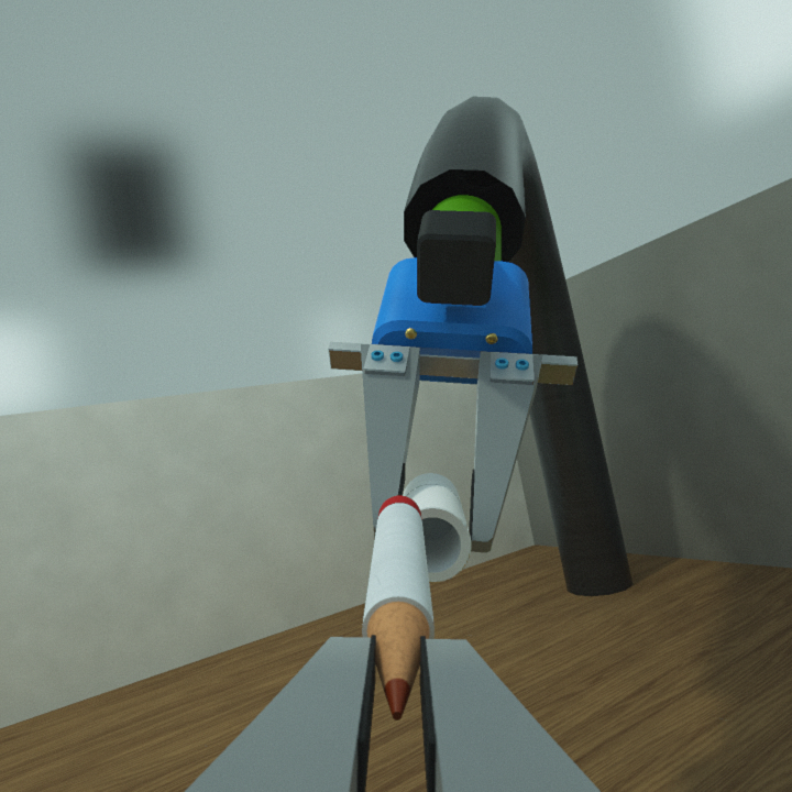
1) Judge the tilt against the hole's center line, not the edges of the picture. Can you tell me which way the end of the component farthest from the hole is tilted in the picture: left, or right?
Right

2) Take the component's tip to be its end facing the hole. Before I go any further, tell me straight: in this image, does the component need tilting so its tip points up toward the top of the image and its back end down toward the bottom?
No

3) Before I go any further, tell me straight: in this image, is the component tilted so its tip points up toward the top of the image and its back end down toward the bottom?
Yes

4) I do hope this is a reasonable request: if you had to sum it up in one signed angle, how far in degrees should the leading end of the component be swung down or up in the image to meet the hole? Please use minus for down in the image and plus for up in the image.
-2.6°

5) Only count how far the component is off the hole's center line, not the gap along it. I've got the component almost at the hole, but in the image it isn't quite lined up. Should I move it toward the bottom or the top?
bottom

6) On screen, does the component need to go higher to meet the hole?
No

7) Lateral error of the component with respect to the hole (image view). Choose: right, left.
Left
